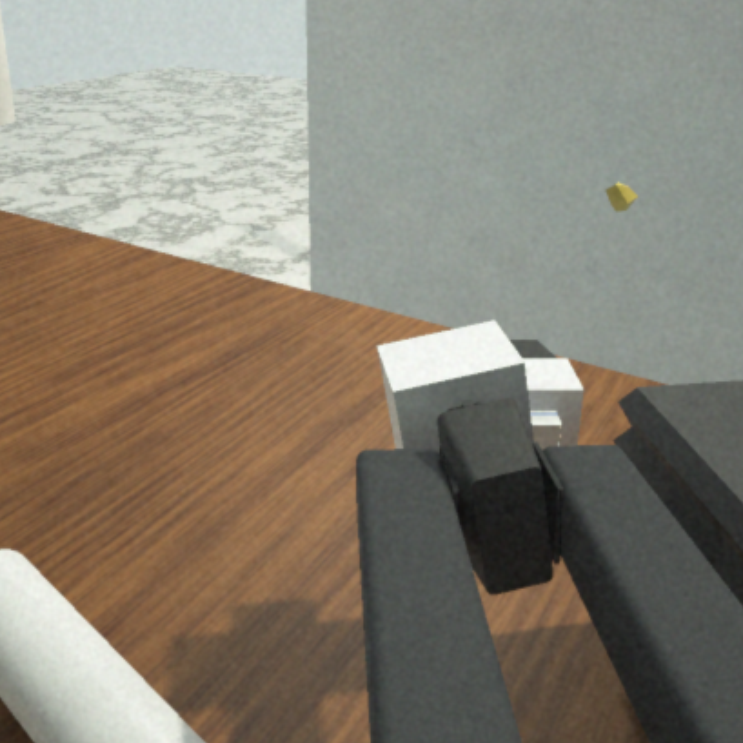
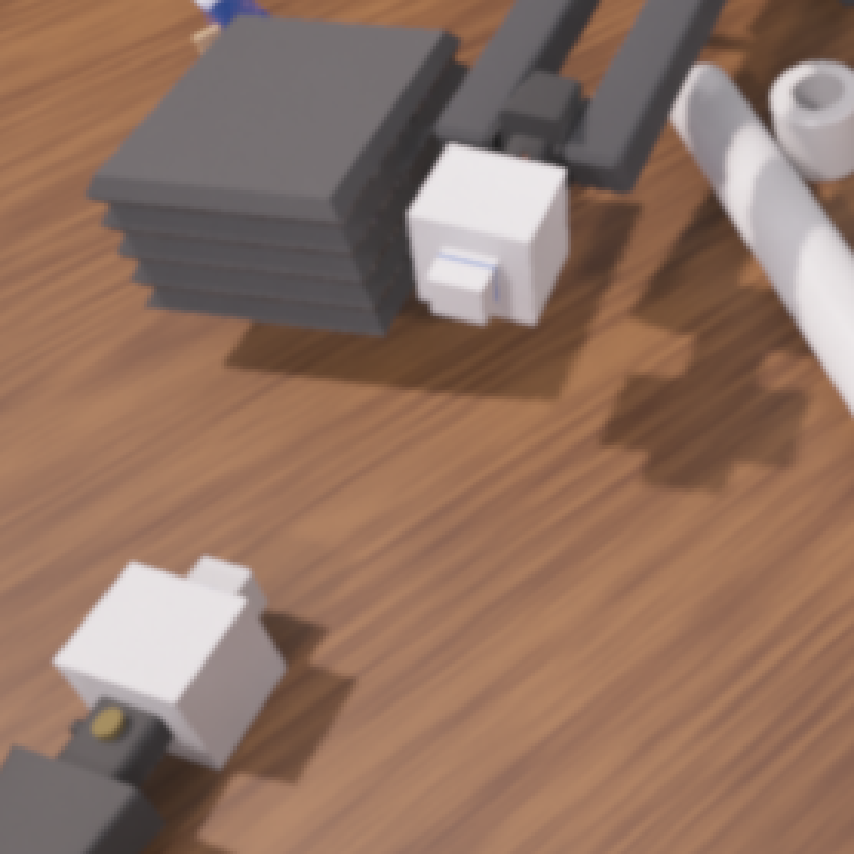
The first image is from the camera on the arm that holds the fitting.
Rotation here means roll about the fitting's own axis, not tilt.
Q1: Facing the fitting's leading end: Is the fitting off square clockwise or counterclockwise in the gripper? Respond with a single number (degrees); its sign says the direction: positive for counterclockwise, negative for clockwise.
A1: -10

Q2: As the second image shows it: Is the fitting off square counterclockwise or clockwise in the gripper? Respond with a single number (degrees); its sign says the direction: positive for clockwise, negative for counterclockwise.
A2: 10

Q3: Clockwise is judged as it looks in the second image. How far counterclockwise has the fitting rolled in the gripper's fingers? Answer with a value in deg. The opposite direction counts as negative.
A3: -10
